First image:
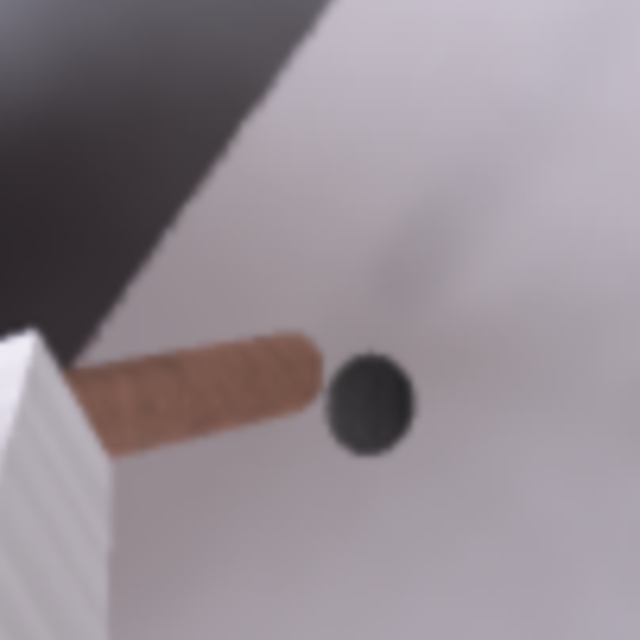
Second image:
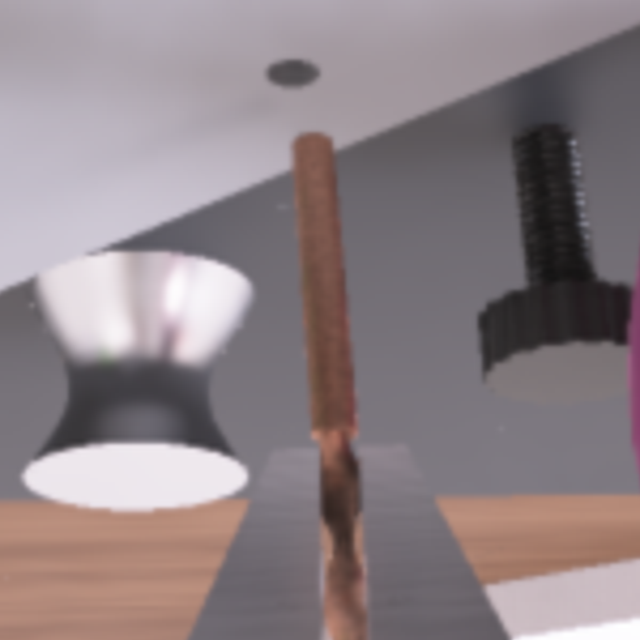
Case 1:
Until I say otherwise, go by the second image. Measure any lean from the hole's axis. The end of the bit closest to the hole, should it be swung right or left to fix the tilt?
It should be swung right.
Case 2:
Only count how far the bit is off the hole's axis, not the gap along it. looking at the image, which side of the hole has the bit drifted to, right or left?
right
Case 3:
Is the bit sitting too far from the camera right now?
Yes
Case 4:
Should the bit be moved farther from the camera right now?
No
